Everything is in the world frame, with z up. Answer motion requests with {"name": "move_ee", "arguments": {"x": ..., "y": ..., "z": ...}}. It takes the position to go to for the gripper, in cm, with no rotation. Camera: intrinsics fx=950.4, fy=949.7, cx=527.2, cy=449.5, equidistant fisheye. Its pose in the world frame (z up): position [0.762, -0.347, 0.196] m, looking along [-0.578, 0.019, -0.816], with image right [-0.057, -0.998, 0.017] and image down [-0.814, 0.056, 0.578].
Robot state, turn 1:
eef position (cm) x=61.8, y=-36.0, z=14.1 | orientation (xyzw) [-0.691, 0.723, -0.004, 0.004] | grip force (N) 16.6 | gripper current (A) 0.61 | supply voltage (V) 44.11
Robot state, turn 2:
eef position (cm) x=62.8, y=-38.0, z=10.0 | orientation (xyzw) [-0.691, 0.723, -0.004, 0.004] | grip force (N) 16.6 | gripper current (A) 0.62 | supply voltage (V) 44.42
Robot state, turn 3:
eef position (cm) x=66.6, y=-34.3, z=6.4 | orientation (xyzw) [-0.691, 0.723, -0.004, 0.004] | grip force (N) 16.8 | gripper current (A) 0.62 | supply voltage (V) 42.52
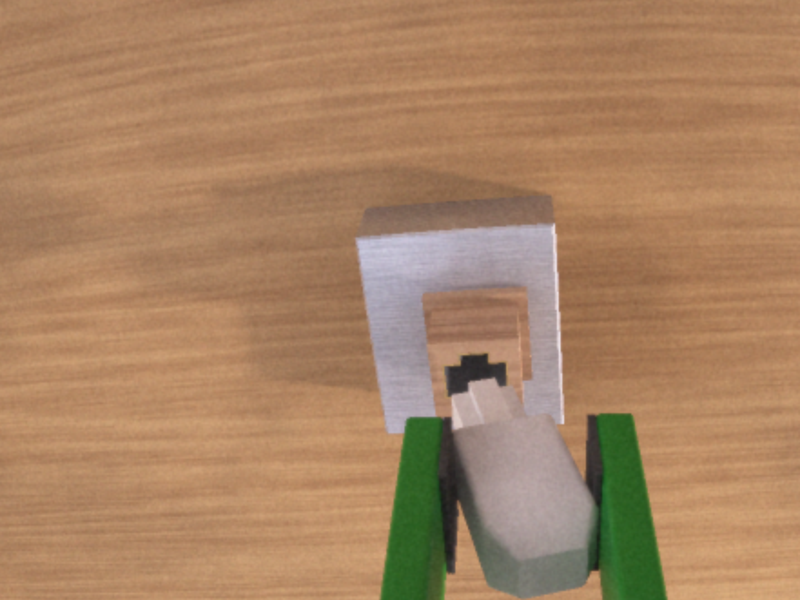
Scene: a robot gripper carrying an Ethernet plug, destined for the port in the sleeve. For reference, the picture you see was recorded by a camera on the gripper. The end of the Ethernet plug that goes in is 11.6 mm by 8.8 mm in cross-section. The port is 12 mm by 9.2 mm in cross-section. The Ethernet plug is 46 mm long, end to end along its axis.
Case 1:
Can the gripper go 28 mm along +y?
{"name": "move_ee", "arguments": {"x": 66.6, "y": -31.5, "z": 6.4}}
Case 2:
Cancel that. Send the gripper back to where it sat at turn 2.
{"name": "move_ee", "arguments": {"x": 62.8, "y": -38.0, "z": 10.0}}
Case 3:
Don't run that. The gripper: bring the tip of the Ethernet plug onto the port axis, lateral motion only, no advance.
{"name": "move_ee", "arguments": {"x": 66.6, "y": -34.2, "z": 6.4}}
